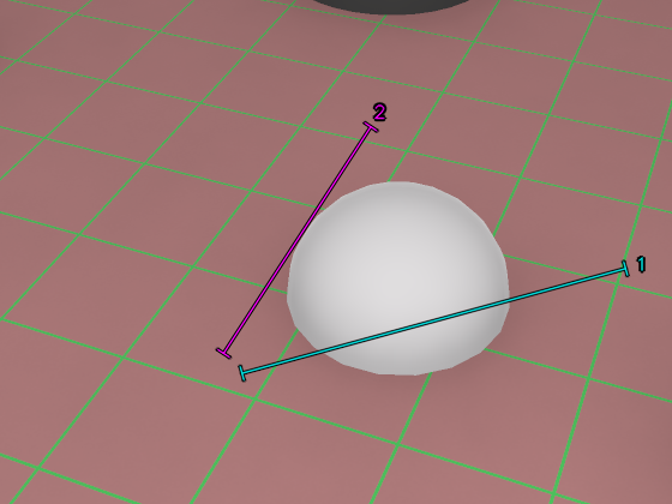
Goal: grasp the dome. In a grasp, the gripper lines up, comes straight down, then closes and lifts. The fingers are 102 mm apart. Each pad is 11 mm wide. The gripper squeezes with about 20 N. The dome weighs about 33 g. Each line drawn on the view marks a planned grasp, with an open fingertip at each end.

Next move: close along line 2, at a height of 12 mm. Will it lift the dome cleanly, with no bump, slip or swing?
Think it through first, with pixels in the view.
Open fingertips: (223, 353) and (370, 126)
Way in: clear.
The fingers overlap it by 8 mm from their tips.
They only catch its edge, so the first finger pushes it aside.
Answer: No
